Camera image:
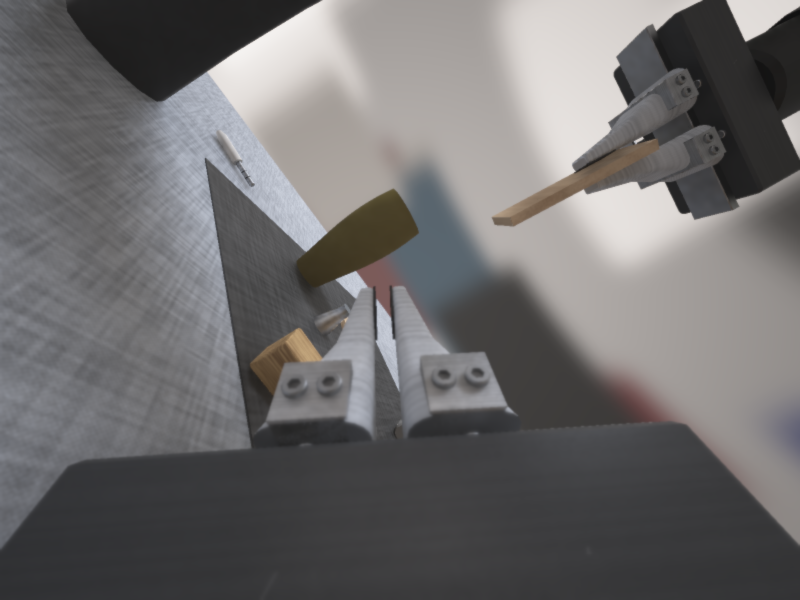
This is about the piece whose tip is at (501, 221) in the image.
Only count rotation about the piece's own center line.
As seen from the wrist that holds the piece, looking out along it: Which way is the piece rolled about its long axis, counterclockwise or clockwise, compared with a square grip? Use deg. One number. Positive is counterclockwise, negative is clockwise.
15
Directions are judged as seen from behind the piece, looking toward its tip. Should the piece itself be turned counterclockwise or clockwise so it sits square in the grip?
Clockwise
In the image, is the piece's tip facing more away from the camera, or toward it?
Toward
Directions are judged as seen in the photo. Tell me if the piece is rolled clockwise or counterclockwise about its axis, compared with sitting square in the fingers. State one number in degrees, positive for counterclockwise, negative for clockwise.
-15
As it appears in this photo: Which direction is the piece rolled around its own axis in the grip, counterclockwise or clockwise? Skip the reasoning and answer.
Clockwise
